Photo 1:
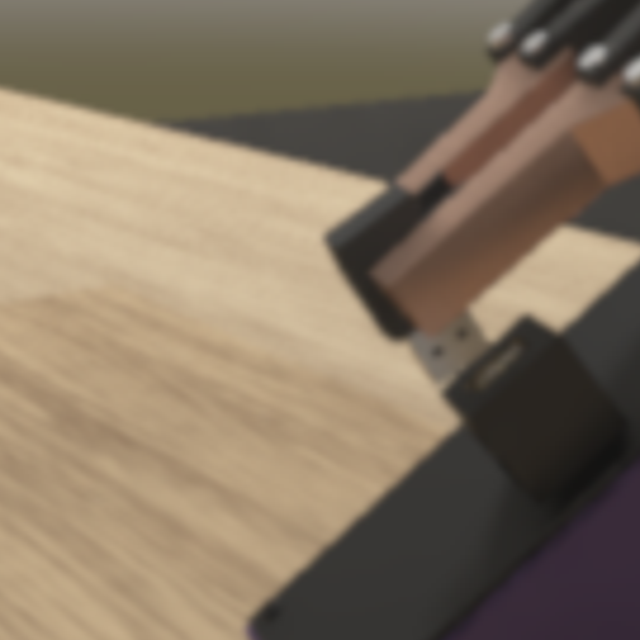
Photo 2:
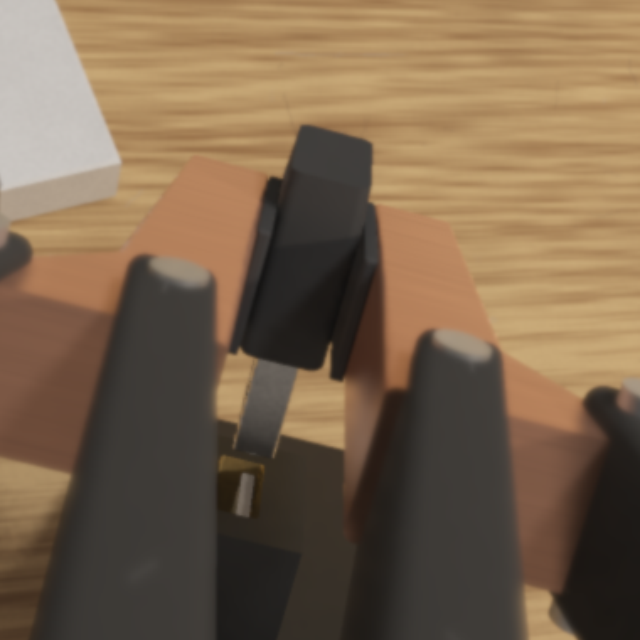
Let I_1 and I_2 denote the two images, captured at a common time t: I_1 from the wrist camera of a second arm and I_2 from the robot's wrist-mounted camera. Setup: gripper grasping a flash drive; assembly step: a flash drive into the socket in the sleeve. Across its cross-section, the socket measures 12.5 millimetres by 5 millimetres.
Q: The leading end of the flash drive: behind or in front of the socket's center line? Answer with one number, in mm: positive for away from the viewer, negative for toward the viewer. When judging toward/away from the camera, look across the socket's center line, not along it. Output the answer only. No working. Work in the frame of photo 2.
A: 5.0

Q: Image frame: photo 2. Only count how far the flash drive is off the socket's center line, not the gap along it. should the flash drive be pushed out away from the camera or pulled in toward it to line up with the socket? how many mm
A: pulled in toward the camera, 5.0 mm

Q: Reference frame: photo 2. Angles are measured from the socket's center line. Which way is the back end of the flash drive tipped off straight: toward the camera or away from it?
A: The back end is tipped toward the camera.

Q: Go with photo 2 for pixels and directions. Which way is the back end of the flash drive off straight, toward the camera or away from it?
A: Toward the camera, by 6°.

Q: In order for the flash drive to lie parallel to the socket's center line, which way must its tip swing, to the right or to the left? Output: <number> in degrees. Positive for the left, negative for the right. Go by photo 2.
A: 0

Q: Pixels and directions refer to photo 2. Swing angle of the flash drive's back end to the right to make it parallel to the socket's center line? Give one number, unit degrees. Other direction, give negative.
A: 0
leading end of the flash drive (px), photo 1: (460, 363)
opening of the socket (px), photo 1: (497, 363)
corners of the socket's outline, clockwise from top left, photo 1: (466, 383), (517, 335), (529, 343), (477, 392)
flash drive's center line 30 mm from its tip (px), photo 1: (373, 227)
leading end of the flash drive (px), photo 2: (257, 426)
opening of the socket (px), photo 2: (239, 485)
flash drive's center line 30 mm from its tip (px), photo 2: (328, 177)
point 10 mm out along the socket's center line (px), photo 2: (263, 399)
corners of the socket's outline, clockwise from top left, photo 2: (221, 454), (265, 465), (258, 519), (211, 508)
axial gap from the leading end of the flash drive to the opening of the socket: 4.8 mm
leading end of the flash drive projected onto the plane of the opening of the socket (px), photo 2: (246, 466)
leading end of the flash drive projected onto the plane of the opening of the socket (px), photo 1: (475, 382)

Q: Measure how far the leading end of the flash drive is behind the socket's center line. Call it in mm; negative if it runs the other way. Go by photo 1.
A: -0.1
